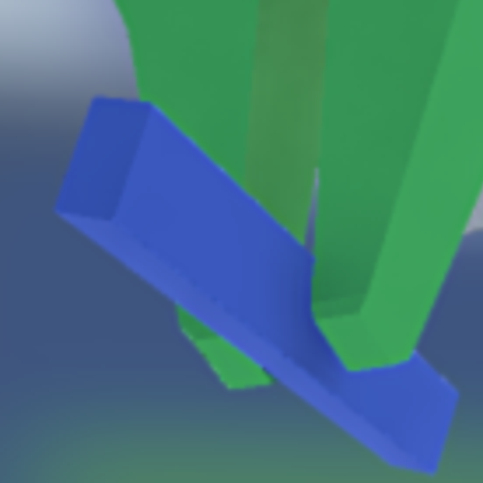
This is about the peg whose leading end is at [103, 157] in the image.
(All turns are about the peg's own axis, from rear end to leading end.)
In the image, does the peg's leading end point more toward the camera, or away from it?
toward

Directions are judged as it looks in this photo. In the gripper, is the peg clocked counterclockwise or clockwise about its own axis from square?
clockwise

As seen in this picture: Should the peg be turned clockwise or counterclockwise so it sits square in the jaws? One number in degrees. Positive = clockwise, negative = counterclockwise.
-19
